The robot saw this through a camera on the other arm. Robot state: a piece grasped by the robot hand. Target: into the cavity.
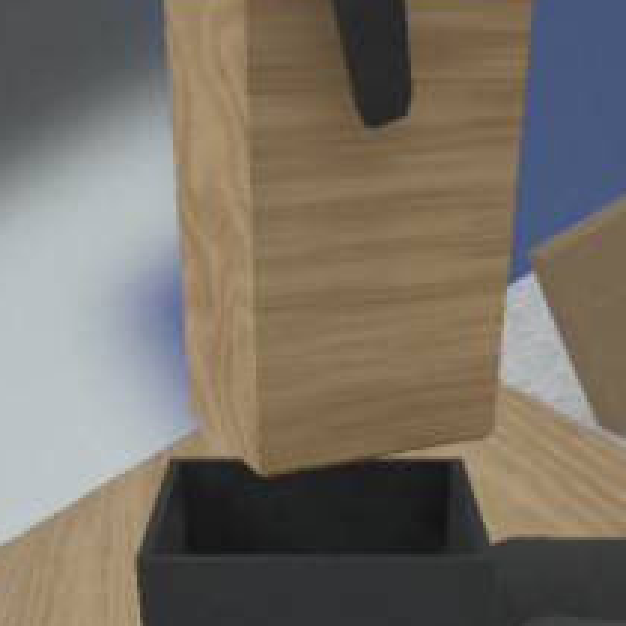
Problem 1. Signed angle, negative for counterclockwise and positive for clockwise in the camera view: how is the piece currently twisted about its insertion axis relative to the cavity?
-26°
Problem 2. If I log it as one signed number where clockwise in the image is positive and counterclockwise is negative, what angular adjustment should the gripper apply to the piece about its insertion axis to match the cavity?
26°
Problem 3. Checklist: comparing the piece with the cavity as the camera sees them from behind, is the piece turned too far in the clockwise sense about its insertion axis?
No
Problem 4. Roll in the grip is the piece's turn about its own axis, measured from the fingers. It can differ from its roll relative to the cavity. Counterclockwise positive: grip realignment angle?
-3°
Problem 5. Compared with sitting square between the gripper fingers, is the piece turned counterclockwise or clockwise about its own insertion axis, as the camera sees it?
Counterclockwise
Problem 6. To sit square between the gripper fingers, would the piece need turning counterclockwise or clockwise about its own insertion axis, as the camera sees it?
Clockwise
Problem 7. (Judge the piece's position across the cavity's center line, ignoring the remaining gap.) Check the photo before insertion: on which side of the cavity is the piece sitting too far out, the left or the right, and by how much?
The right, 2.9 mm
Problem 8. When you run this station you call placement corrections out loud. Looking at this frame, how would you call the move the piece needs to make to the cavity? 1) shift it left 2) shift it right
1
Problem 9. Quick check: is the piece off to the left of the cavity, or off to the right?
It's off to the right.
